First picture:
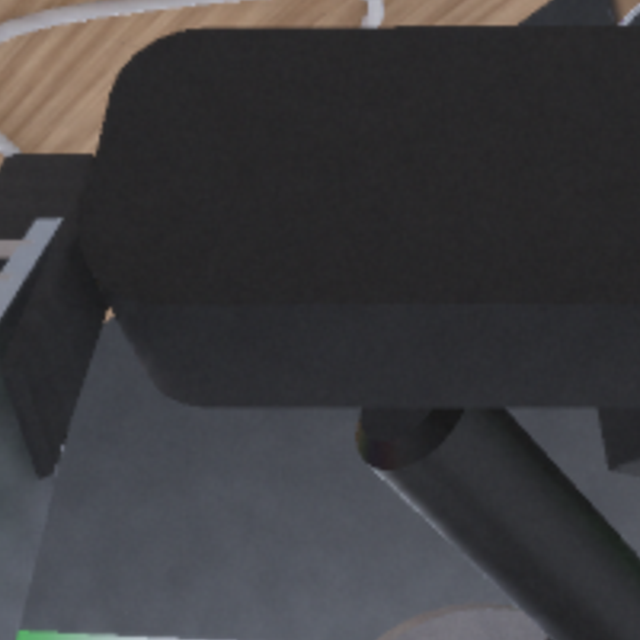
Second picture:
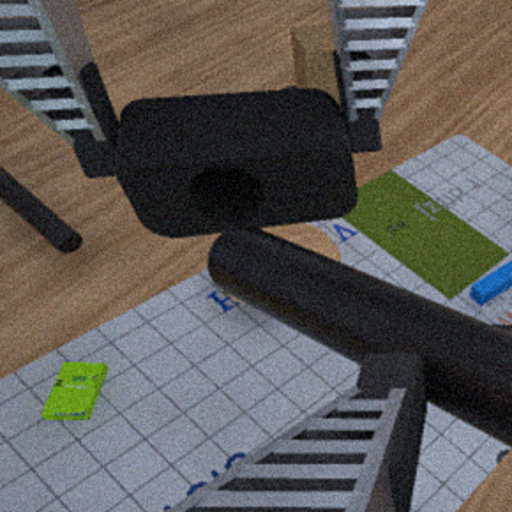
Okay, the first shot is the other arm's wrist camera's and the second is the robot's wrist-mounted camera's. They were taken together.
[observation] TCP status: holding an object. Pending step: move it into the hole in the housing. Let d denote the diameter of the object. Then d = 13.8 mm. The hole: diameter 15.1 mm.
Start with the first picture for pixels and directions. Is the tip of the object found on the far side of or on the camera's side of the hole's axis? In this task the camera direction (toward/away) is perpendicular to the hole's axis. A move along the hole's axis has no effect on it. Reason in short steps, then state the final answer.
The first picture: leading end at x=401, y=396, hole at x=382, y=286
The second picture: leading end at x=238, y=258, hole at x=228, y=196
Let g be the gap along the axis, d the offset away from the first picture's camera, and s the offset to the right in the first picture
s ≈ 1.1 mm
In the first picture it looks 10.9 mm out along the axis: 0.46 g - 0.89 d + 0.01 s = 10.9
In the second picture it looks 11.5 mm out along the axis: 0.62 g + 0.78 d - 0.1 s = 11.5
Solving: g = 20.7 mm, d = -1.5 mm
So: camera's side

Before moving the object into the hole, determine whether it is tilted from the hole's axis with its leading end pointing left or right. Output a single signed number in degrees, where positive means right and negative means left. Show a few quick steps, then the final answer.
Leading end at x=401, y=396
30 mm back along its center line: x=550, y=550
If it were straight, that would be at x=406, y=489
The difference has a component of 133.1 px right
At about 8.48 px/mm, that's 133.1 / 8.48 = 15.7 mm
Its rear end leans asin(15.7 / 30) = 32° that way, so its leading end points left
So: -32
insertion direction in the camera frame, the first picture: [-0.01, -0.61, -0.79]
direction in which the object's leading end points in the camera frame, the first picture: [-0.55, -0.70, -0.44]
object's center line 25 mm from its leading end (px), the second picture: x=318, y=296
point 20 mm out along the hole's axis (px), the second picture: x=233, y=262
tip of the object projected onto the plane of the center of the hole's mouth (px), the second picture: x=232, y=189
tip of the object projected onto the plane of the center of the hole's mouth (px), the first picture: x=395, y=303

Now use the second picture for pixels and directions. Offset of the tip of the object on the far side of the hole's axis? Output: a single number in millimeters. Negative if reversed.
-1.7

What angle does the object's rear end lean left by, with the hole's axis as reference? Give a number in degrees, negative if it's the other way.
-29
